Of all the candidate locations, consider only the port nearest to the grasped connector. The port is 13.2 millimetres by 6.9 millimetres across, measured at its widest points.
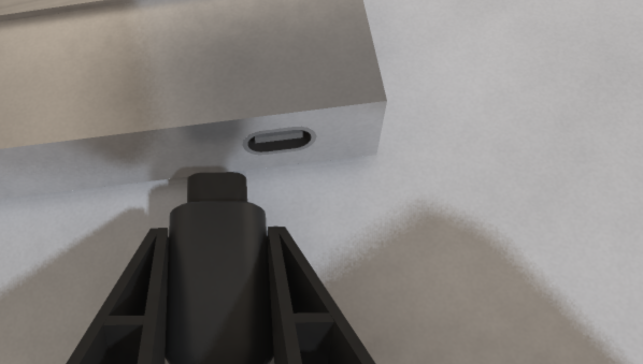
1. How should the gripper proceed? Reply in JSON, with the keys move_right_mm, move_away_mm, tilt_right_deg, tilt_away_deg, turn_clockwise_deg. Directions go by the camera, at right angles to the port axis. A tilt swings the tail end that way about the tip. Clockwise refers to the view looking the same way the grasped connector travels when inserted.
{"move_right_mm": 13.6, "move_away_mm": -3.5, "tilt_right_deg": 2, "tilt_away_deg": 1, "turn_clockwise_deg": -7}

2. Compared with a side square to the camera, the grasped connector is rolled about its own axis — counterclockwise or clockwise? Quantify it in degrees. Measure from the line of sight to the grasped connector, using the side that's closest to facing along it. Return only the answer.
0°

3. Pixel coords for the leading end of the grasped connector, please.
[217, 179]

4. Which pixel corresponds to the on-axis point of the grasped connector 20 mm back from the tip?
[218, 268]

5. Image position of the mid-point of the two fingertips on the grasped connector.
[218, 249]

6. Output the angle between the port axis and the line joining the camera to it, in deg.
56°

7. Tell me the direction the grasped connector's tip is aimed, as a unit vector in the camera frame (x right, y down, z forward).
[-0.01, -0.87, 0.49]

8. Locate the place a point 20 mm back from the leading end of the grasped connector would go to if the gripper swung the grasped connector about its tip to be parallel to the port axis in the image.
[222, 268]

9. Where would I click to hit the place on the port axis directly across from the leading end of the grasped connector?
[282, 164]

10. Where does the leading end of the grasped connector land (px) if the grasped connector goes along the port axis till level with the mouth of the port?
[215, 156]
